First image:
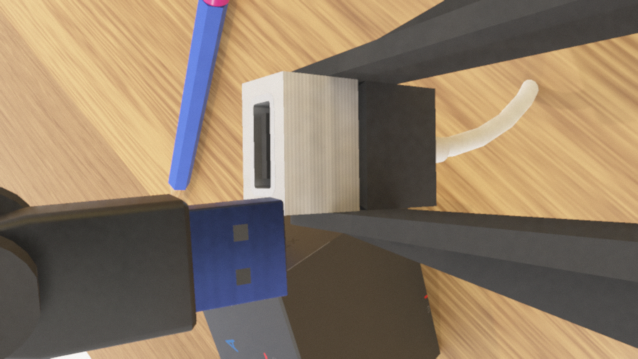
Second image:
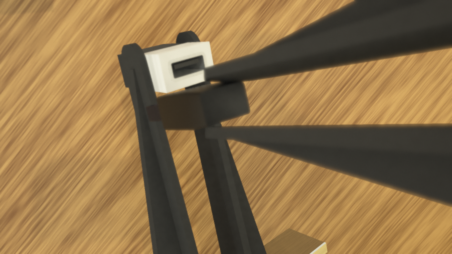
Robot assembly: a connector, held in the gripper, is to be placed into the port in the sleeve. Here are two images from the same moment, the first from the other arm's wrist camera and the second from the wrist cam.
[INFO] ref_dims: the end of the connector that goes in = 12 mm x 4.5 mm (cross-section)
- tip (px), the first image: [279, 245]
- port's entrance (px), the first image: [262, 145]
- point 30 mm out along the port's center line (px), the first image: [29, 140]
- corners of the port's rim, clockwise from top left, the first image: [253, 104], [270, 100], [271, 188], [254, 188]
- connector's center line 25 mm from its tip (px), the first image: [62, 275]
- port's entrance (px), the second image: [188, 66]
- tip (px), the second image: [165, 109]
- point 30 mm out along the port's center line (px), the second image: [252, 68]
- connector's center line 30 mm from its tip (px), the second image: [217, 104]
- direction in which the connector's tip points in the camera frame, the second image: [-0.54, 0.00, 0.84]
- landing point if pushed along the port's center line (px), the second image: [160, 108]
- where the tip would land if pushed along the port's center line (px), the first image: [301, 243]
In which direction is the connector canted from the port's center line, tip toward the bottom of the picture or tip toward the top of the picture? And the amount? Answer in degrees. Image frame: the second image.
down, 8 deg
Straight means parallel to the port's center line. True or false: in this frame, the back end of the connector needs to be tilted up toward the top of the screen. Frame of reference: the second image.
False
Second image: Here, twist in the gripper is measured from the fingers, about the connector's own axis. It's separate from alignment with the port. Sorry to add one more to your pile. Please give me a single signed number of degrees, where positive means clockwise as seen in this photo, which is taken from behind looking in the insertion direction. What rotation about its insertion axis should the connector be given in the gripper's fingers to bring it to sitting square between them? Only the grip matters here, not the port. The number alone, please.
14
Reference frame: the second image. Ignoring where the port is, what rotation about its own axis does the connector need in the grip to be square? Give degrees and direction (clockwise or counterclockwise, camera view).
14° clockwise
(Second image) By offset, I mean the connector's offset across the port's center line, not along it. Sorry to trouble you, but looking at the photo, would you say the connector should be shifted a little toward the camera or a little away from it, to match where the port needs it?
away
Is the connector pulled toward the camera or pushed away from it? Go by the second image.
pulled
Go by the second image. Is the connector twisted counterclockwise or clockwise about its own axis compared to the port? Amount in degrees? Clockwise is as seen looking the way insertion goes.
clockwise, 3 deg
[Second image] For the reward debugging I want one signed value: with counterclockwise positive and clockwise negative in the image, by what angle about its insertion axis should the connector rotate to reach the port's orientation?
3°
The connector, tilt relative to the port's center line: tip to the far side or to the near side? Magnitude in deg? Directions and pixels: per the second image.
far side, 7 deg
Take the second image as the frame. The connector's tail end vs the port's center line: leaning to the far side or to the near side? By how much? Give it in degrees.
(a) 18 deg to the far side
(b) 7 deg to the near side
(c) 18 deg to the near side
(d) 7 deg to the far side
b
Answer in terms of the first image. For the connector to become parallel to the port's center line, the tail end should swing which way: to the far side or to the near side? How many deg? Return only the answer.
near side, 10 deg
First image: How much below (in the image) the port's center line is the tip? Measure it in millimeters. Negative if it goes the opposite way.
13.5
